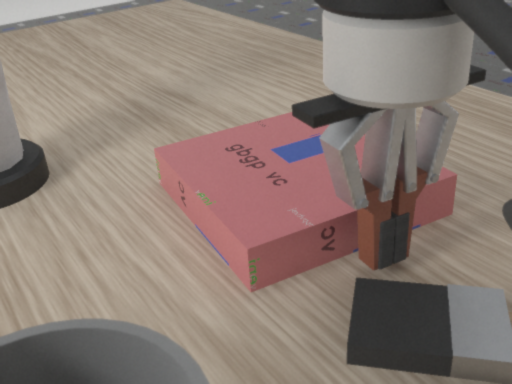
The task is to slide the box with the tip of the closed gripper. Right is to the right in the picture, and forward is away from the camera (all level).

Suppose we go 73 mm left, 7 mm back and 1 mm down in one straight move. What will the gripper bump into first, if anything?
The box
